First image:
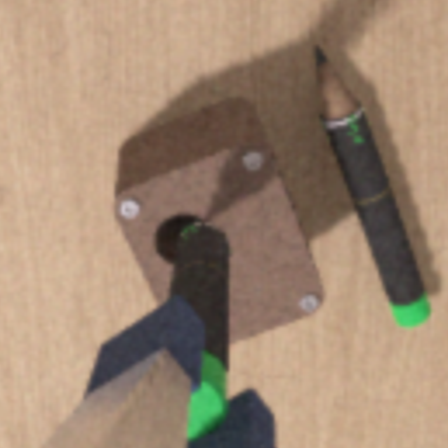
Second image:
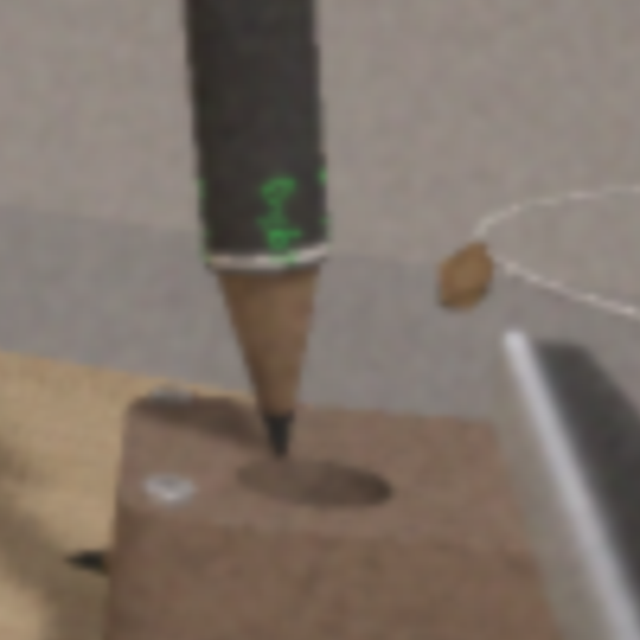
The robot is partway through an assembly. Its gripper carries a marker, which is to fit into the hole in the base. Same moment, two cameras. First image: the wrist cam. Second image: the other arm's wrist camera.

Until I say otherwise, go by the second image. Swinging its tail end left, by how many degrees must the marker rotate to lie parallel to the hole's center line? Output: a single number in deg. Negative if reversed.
-10
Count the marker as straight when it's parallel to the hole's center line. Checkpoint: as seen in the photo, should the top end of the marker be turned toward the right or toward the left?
right
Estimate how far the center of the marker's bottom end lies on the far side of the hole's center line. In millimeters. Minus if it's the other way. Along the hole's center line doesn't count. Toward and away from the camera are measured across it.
8.0
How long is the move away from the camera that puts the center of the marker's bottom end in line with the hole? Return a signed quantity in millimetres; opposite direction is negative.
-8.0
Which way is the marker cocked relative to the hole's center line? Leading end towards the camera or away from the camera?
away
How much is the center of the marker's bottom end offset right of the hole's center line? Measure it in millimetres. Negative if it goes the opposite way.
-4.1
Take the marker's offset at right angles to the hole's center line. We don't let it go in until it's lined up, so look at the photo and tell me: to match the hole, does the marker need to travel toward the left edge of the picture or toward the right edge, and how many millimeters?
Toward the right edge, 4.1 mm
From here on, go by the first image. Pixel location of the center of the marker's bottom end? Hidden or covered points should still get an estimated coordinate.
(206, 221)
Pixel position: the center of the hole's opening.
(183, 240)
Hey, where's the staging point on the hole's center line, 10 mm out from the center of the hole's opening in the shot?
(184, 256)
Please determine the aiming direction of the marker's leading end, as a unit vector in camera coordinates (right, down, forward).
[0.12, -0.28, 0.95]
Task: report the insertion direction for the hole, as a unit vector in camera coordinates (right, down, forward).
[0.03, -0.42, 0.90]
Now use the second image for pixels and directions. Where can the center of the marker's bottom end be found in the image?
(280, 455)
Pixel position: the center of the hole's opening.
(314, 482)
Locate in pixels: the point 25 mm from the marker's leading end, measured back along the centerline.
(265, 242)
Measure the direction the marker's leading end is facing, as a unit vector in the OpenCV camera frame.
[0.10, 0.95, 0.31]
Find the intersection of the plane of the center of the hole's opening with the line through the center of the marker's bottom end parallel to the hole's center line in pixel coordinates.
(280, 457)
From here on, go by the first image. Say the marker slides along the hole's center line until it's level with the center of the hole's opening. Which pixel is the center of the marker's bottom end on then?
(205, 221)
